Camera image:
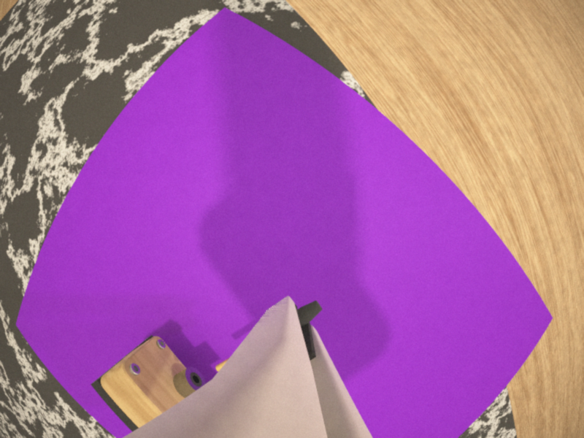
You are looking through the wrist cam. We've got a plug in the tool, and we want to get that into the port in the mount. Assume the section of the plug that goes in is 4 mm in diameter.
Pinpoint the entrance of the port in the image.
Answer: (196, 379)
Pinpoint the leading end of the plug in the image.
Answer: (217, 369)
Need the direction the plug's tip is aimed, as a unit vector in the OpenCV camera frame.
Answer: [-0.81, 0.59, 0.00]
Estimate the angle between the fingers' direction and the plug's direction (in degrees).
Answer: 90
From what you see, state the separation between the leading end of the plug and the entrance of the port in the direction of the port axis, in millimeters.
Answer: 15.8
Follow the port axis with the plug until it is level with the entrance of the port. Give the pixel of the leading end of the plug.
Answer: (194, 382)
